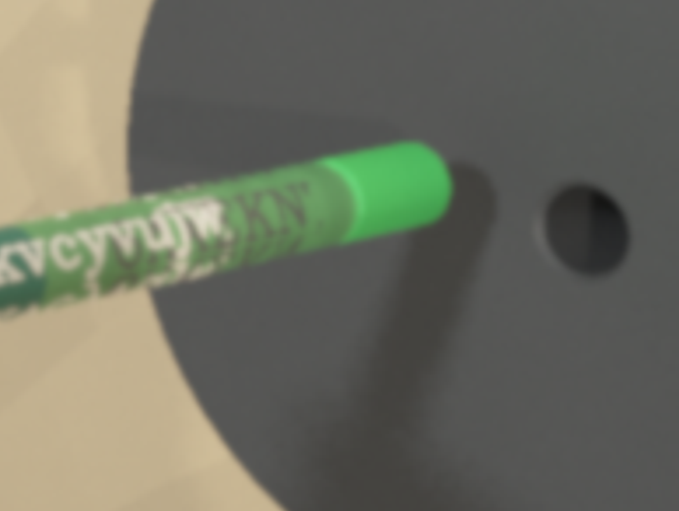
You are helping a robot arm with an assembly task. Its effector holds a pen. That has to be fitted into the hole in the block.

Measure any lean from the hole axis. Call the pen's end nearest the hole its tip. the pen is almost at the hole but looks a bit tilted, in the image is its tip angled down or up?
its tip is angled up.

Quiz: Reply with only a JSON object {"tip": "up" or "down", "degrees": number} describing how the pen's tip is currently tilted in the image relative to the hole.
{"tip": "up", "degrees": 1.5}

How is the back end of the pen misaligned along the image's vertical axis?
Tilted down

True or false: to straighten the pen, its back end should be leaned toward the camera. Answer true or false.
false

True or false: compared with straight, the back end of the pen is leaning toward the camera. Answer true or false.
true

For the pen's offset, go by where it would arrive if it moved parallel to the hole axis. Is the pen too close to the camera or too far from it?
Too far

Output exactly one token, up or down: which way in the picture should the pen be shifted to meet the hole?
down

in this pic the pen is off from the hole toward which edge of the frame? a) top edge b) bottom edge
a
